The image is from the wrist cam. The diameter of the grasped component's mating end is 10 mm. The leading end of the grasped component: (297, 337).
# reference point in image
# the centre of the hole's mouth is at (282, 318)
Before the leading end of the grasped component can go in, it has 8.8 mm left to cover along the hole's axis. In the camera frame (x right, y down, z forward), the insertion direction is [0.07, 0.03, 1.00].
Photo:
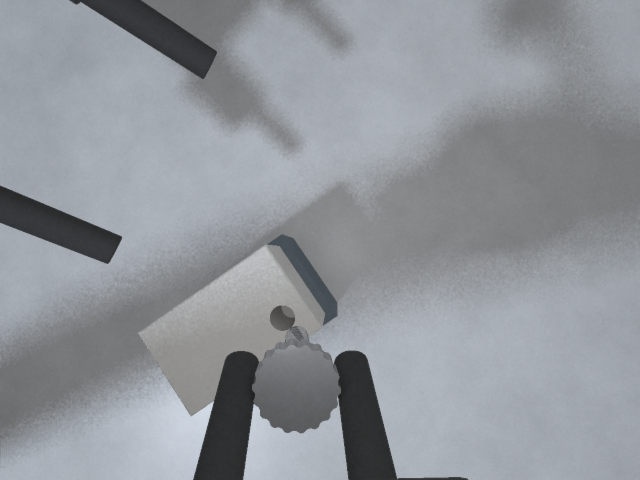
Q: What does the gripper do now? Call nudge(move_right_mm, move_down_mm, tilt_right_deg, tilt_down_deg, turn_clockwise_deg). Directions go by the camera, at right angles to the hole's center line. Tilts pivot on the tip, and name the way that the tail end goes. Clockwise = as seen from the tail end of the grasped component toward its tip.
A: nudge(-7.5, -6.4, -6, -1, 0)
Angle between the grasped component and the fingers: 24°
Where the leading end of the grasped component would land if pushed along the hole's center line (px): (299, 332)
